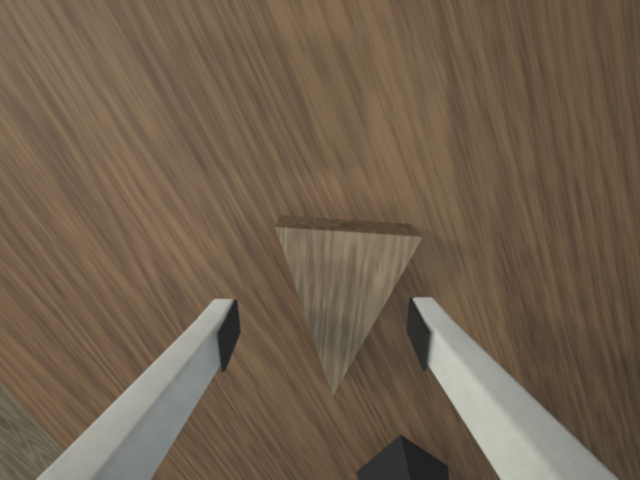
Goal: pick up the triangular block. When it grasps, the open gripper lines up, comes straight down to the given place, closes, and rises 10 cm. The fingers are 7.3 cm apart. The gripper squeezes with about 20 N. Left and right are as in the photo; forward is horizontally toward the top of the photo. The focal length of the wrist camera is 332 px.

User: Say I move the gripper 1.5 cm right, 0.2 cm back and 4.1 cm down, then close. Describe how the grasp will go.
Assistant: It's held firmly, and lifts cleanly.
